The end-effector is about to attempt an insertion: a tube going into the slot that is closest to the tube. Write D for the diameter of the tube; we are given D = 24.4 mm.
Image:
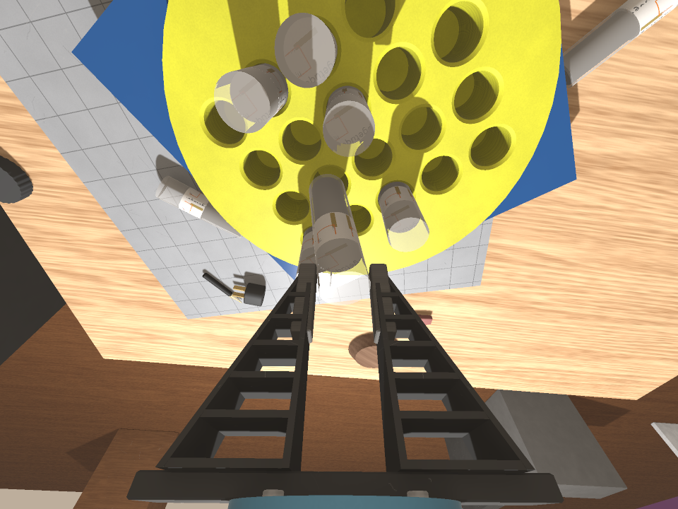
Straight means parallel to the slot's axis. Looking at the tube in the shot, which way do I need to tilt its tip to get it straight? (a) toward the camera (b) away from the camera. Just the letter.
b
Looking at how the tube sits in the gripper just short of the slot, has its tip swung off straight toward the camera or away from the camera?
Its tip has swung 6° toward the camera.
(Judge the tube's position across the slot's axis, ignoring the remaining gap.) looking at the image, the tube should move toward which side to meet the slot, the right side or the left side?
the right side
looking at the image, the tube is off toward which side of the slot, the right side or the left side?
the left side
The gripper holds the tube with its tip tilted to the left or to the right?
The tip is tilted to the left.
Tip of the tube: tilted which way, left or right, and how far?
8° to the left
